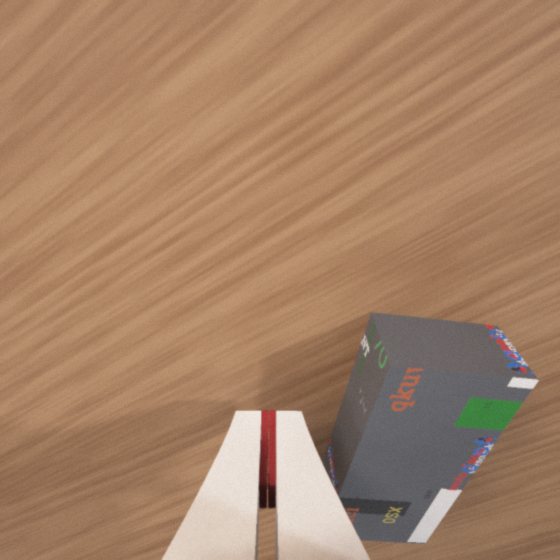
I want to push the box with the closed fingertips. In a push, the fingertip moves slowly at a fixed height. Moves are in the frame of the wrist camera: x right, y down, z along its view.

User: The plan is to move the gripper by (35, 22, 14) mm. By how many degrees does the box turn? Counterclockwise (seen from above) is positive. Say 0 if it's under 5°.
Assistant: 16

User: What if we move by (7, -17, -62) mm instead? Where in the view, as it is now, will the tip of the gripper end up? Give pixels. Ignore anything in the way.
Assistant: (306, 468)

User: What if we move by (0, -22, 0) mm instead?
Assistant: (268, 346)

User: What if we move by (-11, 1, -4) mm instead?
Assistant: (228, 432)

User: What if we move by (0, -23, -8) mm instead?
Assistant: (267, 348)
